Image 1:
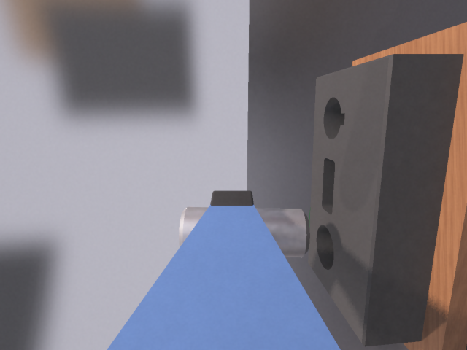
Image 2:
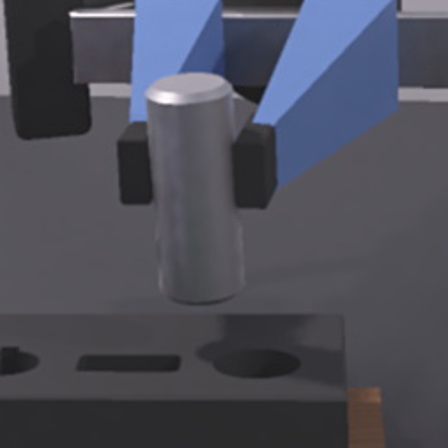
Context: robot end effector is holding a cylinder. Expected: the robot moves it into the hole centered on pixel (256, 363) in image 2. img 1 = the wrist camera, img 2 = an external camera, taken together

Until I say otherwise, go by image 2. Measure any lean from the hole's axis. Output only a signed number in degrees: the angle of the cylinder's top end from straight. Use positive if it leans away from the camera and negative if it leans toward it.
-5
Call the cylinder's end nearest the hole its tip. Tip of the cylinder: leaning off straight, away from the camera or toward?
Away
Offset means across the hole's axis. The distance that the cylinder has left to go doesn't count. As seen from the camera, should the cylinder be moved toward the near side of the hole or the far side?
near
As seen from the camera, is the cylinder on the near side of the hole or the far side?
far
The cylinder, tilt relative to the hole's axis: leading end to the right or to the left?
right
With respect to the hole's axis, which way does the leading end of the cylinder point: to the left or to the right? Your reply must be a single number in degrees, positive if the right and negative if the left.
2
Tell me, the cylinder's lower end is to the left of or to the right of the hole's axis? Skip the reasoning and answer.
left
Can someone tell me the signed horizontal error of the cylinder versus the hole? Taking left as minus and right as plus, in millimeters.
-13.8 mm
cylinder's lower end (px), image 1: [304, 232]
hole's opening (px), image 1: [324, 247]
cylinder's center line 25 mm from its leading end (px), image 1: [252, 231]
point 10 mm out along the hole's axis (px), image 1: [306, 248]
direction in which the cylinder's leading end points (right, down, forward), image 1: [1.00, 0.02, 0.01]
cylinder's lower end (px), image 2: [202, 291]
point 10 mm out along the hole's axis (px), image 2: [256, 326]
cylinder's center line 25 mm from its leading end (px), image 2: [196, 203]
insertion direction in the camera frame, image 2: [0.03, 0.99, 0.16]
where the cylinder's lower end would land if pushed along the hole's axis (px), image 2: [204, 347]
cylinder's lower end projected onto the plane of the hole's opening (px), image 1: [336, 231]
